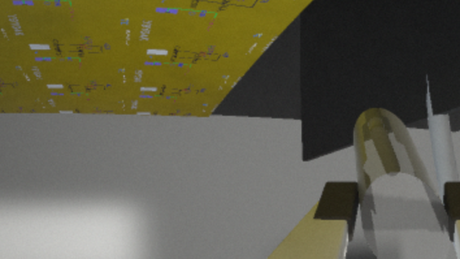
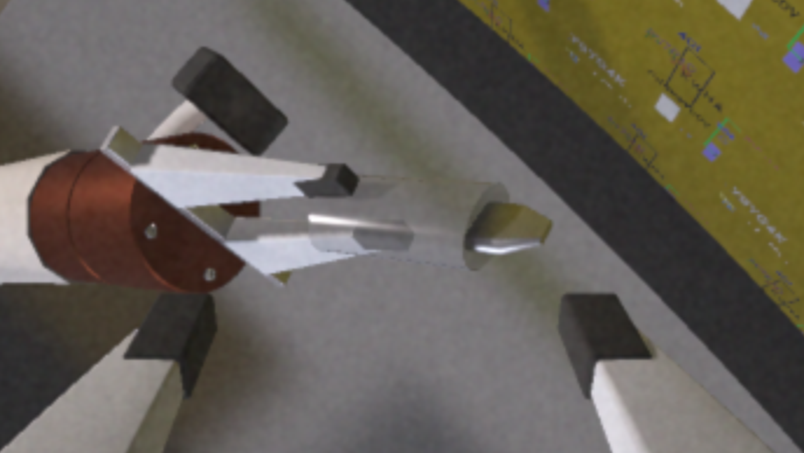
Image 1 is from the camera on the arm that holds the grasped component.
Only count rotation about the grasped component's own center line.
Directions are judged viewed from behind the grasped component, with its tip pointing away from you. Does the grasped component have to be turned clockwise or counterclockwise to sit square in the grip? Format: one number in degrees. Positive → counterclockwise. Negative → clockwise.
-20.0
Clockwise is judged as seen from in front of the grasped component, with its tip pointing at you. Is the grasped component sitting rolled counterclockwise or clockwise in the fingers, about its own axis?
Clockwise
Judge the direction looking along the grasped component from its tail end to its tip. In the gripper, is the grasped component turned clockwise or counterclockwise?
Counterclockwise
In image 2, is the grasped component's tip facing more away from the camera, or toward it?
Toward
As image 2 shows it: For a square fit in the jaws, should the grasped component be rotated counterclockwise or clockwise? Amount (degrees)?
20.0 degrees counterclockwise
